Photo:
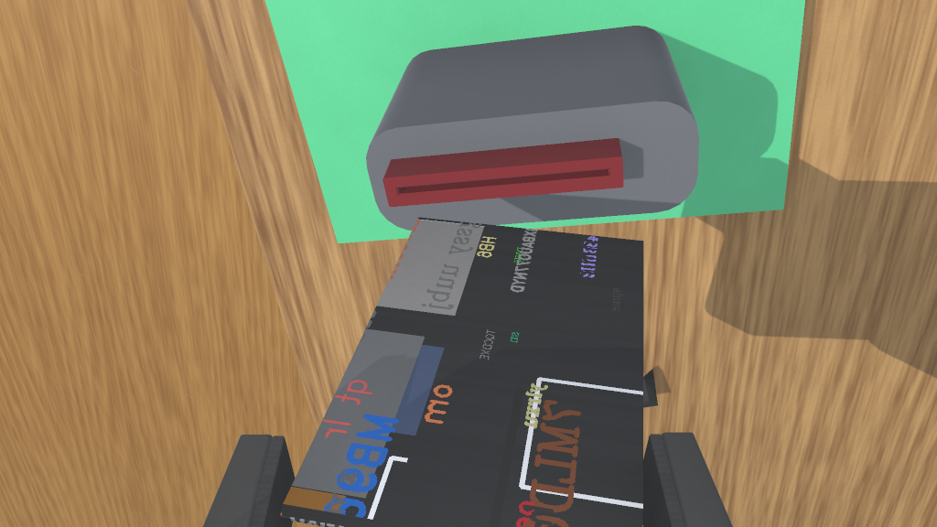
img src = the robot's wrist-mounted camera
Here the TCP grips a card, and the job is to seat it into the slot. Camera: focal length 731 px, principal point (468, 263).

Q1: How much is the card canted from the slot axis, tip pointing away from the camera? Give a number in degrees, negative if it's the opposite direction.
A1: -1.1

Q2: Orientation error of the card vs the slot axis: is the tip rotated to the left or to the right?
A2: right

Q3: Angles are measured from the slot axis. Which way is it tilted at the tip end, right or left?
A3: right

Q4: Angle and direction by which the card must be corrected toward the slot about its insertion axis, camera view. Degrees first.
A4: 8.8° counterclockwise

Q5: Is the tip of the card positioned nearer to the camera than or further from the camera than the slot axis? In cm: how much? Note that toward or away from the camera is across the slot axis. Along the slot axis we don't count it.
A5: further, 0.2 cm

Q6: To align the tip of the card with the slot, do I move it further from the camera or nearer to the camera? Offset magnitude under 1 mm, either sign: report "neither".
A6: nearer

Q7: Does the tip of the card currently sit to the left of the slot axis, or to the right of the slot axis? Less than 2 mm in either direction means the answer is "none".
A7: right

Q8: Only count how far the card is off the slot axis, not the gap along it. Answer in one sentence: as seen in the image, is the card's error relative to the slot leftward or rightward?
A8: Its error is rightward.
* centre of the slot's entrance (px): (501, 182)
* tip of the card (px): (528, 229)
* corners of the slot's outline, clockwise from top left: (399, 188), (606, 170), (607, 176), (401, 194)
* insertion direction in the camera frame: [0.10, -0.57, 0.82]
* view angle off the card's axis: 33.5°
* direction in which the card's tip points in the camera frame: [0.19, -0.57, 0.80]
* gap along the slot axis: 1.9 cm
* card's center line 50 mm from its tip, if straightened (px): (519, 375)
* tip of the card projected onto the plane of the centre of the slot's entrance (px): (530, 191)
